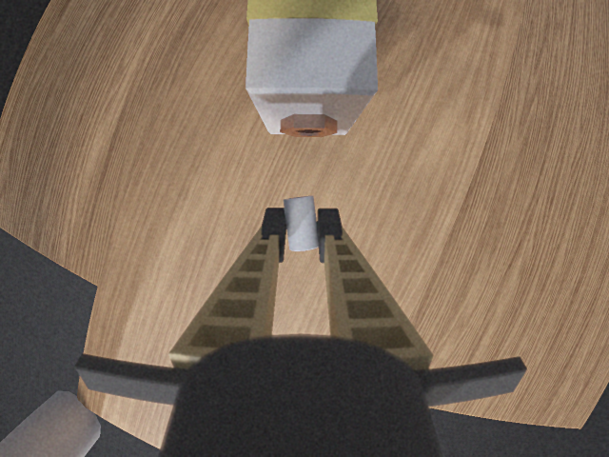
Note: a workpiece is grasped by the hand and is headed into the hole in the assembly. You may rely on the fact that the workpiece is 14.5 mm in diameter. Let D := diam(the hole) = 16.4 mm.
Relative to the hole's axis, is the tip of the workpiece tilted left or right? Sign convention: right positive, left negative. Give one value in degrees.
-7
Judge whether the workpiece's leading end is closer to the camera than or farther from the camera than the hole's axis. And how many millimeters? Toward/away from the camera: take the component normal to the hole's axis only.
Unclear from this view: probably between 40.0 mm closer and 27.0 mm closer. A closer look or another angle would help.
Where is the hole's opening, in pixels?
(308, 132)
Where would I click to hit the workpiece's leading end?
(298, 197)
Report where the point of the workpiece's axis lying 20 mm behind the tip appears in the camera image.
(303, 239)
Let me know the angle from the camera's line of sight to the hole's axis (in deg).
79 deg
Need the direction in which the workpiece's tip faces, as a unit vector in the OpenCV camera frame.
[-0.12, -0.98, -0.13]
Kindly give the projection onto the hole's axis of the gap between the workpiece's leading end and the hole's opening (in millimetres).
37.2 mm
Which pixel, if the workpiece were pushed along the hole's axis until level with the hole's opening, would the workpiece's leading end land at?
(298, 119)
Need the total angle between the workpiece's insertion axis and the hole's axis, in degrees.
8 deg
